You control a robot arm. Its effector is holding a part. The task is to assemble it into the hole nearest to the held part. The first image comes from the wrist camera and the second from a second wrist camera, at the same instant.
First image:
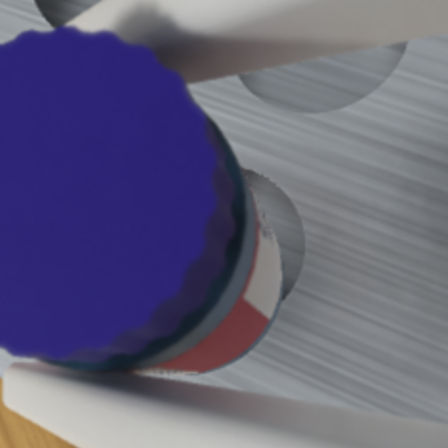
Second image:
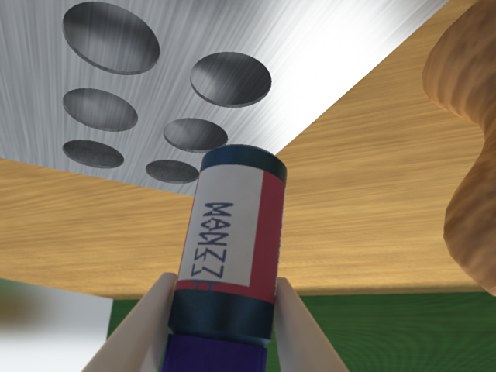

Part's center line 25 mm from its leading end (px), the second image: [234, 233]
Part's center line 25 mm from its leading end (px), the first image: [150, 258]
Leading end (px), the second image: [245, 163]
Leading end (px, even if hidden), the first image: [184, 279]
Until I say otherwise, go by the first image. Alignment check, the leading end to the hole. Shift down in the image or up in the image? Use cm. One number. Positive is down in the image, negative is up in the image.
-0.65
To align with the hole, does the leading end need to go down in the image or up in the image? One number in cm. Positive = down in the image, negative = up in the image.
-0.65
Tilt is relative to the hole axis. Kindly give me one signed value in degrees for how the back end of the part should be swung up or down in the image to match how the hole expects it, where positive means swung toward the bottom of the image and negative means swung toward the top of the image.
+6°
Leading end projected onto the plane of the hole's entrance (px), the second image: [247, 83]
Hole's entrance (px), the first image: [216, 246]
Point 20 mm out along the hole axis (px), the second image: [228, 126]
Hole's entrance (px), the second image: [230, 82]
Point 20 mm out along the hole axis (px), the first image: [200, 241]
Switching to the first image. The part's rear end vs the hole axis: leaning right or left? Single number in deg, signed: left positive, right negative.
0
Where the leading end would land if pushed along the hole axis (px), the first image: [215, 280]
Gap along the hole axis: 3.45 cm
